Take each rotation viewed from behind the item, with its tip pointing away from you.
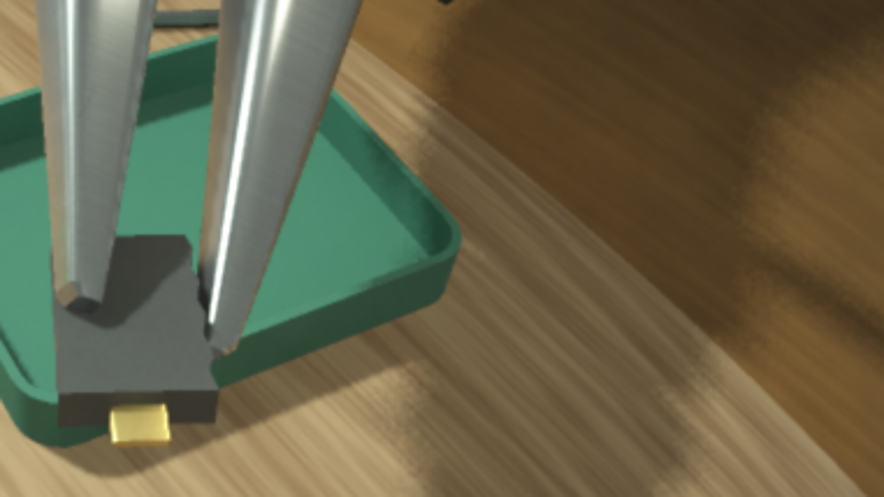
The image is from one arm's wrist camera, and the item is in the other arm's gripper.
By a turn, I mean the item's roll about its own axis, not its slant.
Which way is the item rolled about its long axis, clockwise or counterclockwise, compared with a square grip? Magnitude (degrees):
28 deg clockwise

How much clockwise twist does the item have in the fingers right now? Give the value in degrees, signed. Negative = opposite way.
28
